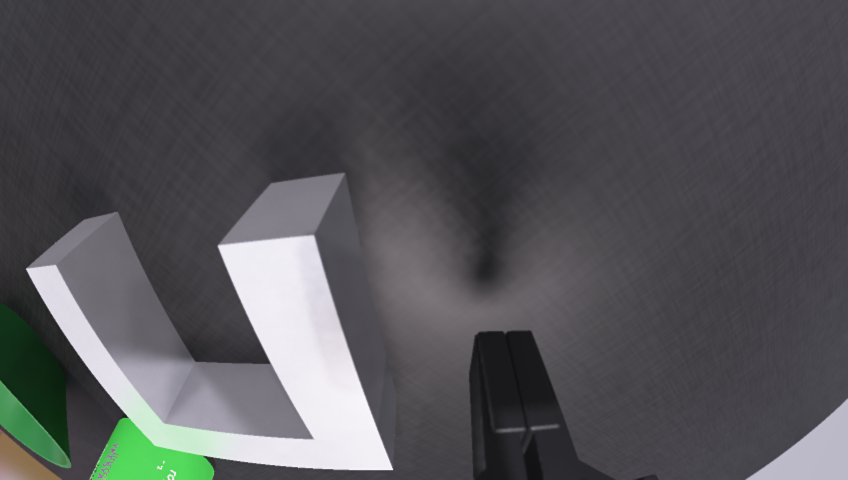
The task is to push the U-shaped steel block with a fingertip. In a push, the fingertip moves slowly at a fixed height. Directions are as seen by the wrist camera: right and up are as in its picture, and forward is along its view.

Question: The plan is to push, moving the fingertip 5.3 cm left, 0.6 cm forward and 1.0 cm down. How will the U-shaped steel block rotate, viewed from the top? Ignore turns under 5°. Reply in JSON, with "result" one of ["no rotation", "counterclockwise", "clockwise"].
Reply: {"result": "no rotation"}

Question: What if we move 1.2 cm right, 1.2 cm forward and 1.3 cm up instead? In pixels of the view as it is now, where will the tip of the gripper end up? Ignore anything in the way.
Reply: [531, 301]
